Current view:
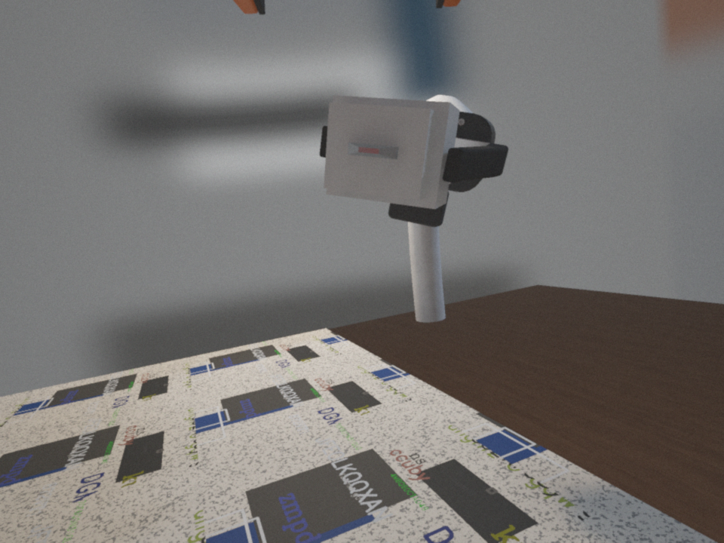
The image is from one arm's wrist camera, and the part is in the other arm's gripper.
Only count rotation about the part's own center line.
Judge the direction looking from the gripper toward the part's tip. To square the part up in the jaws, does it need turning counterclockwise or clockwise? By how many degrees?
counterclockwise, 5 degrees

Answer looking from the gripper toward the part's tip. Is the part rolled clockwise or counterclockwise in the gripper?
clockwise

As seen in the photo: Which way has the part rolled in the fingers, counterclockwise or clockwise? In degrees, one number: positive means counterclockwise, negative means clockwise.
5
